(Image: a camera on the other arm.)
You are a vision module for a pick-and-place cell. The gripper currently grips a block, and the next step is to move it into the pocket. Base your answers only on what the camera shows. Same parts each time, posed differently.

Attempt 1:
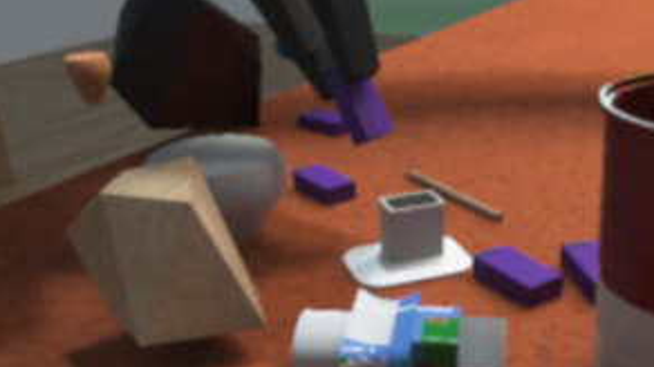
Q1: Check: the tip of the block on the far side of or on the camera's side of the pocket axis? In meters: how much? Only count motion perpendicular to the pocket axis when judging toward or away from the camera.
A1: far side, 0.0197 m
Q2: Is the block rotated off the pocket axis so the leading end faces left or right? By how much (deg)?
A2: right, 22.8 degrees
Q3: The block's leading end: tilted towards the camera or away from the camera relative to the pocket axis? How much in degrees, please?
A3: towards, 23.1 degrees
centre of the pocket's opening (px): [411, 200]
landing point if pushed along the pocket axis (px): [376, 181]
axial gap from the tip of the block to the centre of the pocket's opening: 0.0165 m

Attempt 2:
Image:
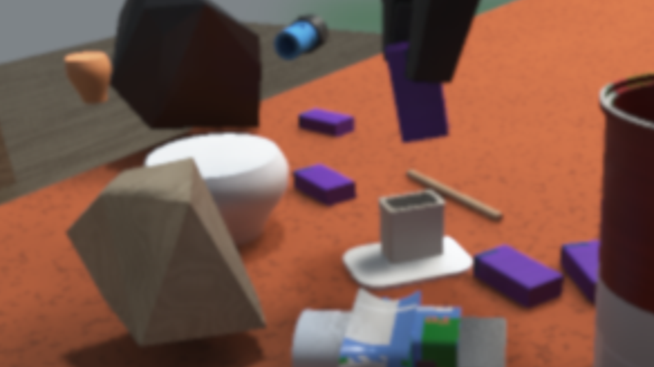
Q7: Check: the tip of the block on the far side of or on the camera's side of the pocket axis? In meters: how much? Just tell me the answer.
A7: camera's side, 0.0138 m
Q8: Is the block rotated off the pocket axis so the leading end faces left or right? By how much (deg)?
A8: right, 9.1 degrees
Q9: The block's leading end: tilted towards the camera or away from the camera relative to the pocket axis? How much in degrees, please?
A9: away, 2.7 degrees
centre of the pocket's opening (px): [411, 200]
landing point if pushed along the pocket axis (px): [425, 216]
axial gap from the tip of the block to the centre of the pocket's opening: 0.0279 m

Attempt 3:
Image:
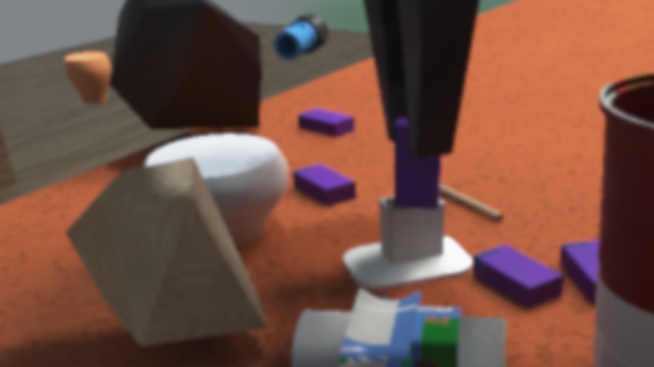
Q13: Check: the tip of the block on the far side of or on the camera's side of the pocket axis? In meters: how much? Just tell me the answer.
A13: camera's side, 0.0053 m
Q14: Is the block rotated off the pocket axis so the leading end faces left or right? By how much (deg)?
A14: left, 2.0 degrees
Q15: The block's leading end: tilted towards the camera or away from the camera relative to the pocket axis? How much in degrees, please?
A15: away, 0.4 degrees
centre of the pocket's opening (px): [411, 200]
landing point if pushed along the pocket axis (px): [416, 206]
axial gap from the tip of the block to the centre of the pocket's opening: 0.0010 m

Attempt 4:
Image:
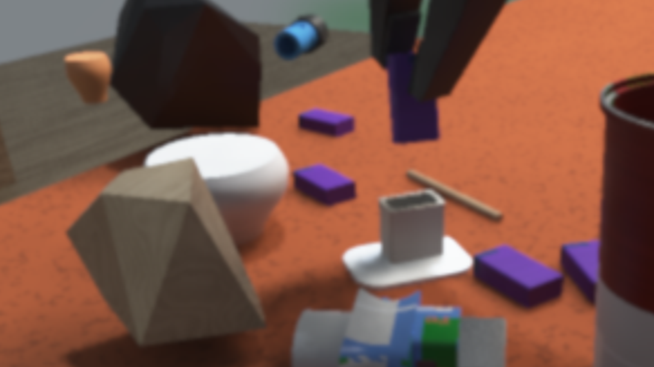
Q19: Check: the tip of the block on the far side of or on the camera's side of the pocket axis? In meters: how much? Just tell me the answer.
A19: far side, 0.0023 m
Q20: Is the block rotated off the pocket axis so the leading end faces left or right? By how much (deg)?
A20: right, 3.3 degrees
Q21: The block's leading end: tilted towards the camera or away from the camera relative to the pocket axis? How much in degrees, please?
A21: towards, 11.4 degrees
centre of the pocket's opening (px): [411, 200]
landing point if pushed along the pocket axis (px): [416, 198]
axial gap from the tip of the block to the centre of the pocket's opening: 0.0208 m

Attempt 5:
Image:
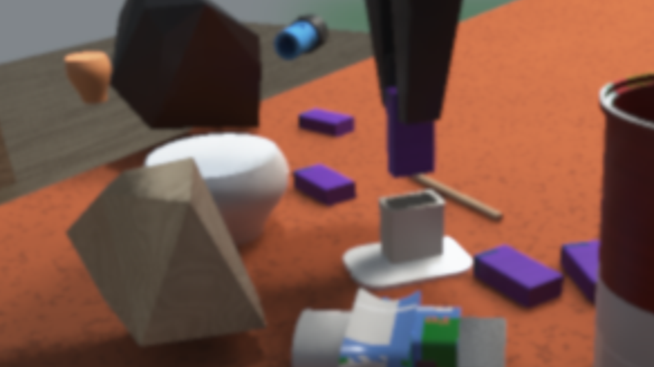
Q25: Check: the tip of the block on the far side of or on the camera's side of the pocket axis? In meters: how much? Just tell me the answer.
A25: 0.0000 m
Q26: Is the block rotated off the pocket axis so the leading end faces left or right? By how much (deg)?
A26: 0.0 degrees
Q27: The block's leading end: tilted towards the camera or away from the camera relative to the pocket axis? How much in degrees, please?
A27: 0.0 degrees
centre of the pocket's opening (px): [411, 200]
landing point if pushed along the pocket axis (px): [411, 200]
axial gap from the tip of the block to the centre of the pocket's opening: 0.0107 m
